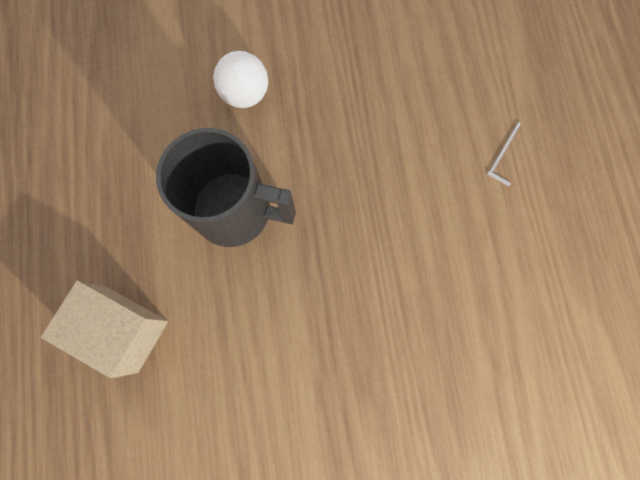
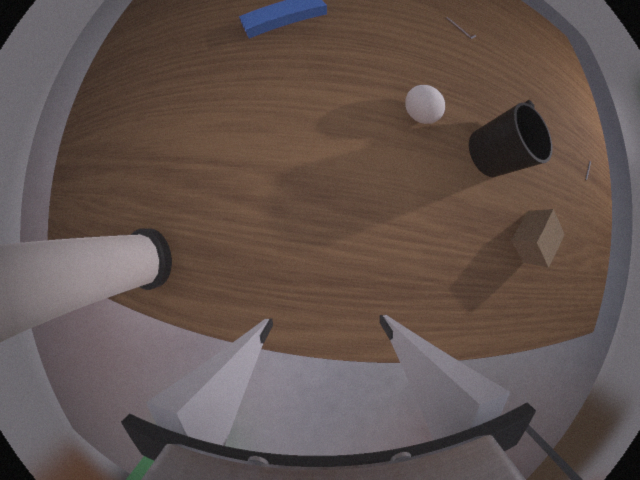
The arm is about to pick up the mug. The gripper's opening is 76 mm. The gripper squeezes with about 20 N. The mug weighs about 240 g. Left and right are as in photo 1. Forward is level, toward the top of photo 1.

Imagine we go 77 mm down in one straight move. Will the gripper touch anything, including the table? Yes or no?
No
